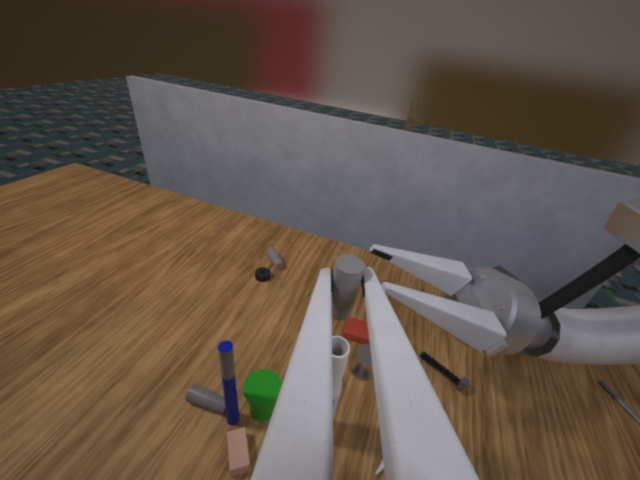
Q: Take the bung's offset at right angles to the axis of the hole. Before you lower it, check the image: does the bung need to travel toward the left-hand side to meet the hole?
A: No

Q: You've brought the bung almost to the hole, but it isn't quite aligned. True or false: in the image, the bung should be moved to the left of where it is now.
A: False

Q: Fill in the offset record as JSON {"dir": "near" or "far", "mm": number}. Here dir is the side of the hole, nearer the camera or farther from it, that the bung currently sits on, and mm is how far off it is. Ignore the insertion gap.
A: {"dir": "near", "mm": 4.4}

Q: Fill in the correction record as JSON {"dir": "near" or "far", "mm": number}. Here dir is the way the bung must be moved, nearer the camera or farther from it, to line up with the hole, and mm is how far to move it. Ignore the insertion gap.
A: {"dir": "far", "mm": 4.4}
